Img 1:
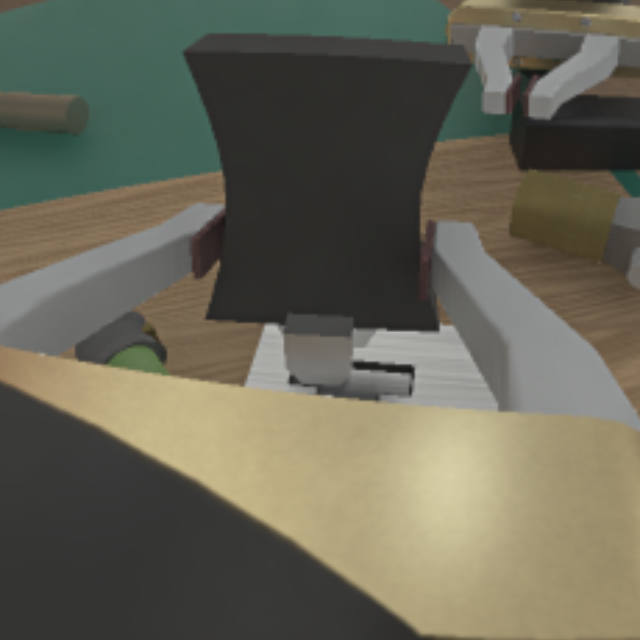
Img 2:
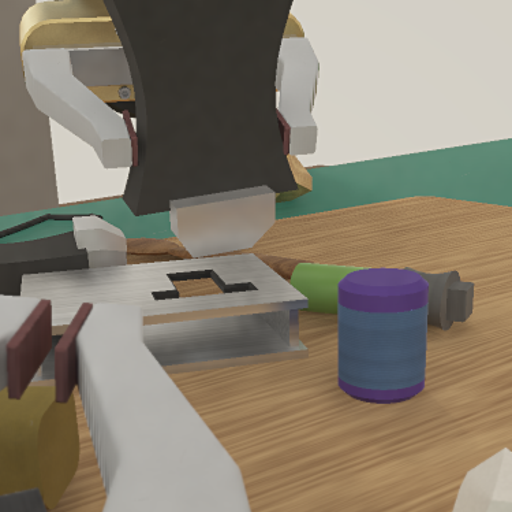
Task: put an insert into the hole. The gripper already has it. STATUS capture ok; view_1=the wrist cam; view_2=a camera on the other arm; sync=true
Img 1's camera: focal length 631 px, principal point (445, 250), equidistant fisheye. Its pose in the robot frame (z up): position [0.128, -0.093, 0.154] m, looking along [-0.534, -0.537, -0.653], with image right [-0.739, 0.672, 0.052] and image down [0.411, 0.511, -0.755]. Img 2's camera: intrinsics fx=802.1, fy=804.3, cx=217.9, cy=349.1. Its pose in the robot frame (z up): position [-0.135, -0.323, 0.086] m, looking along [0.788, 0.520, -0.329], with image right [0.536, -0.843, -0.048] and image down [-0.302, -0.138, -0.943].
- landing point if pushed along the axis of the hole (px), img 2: (215, 284)

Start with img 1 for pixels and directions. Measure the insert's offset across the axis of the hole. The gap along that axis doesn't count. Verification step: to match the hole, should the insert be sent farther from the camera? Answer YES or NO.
NO

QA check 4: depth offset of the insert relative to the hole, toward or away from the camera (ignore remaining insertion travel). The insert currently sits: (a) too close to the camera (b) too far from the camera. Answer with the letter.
b
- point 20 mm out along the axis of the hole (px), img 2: (194, 223)
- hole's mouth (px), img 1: (344, 409)
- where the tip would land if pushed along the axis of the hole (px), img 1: (329, 392)
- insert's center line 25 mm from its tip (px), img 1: (324, 272)
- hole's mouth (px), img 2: (197, 282)
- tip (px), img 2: (212, 241)
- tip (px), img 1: (324, 358)

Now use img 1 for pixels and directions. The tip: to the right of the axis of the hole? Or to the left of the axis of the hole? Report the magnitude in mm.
3.3 mm left

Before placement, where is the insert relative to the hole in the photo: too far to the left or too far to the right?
It's too far to the left.
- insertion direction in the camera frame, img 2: [0.05, 0.94, 0.33]

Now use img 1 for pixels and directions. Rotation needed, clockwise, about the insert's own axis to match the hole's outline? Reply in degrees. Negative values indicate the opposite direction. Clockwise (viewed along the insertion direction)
+7

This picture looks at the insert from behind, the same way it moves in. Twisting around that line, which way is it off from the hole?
Counterclockwise.
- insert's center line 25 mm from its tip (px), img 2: (208, 166)

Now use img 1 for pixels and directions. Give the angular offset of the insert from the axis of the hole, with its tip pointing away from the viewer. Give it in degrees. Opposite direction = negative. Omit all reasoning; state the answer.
-10

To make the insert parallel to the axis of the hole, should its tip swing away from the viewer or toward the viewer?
away
